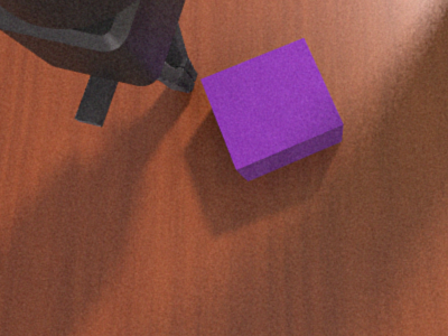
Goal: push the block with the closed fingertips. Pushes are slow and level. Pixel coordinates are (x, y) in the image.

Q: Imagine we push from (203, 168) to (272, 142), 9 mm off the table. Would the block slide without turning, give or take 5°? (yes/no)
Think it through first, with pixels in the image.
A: In the image, it goes mostly right.
The center of mass is at (275, 112). Projected to the push's height, it's at (277, 117).
The push's line passes below the center of mass.
Pushing right, below the center of mass, turns it counterclockwise.
Answer: no
